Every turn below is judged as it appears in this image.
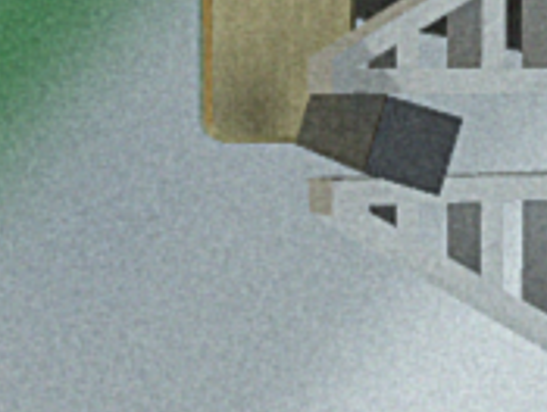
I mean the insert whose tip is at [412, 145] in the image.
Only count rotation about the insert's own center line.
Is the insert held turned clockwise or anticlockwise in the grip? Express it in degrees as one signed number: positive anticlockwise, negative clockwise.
-17

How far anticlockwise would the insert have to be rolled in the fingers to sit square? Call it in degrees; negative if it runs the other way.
17
